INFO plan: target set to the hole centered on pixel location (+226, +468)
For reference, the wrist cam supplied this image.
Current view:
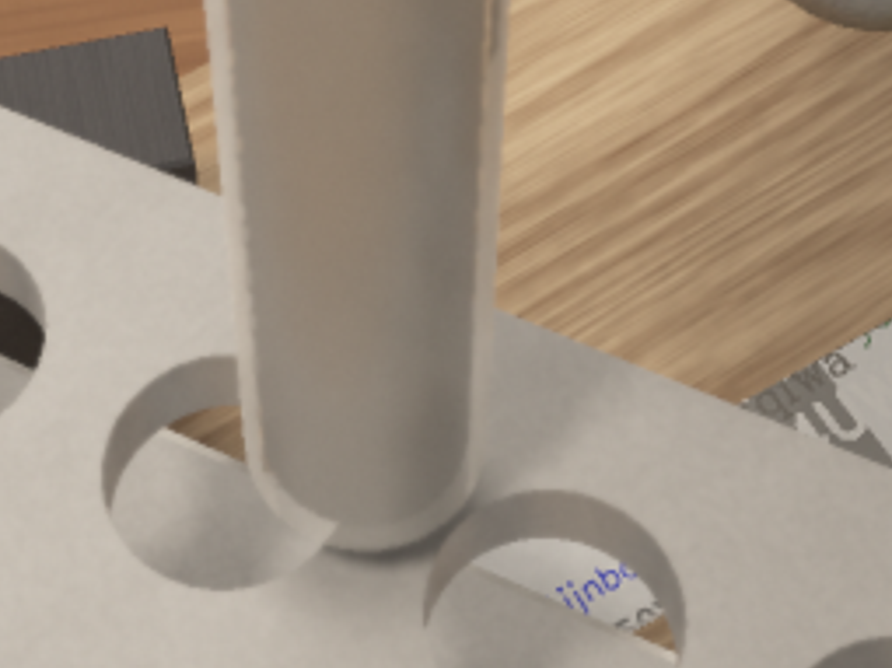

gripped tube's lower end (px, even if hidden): [365, 441]
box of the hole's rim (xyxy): [102, 354, 352, 590]
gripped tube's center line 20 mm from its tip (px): [362, 284]
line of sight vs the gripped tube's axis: 27°
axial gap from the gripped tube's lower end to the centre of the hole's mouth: 4.4 mm
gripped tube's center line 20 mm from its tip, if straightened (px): [362, 284]
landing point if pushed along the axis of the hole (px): [366, 472]

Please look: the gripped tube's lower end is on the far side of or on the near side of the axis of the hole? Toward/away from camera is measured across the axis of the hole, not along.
near side

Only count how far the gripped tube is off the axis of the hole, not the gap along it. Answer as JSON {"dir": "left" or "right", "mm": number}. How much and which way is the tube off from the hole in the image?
{"dir": "right", "mm": 9.4}
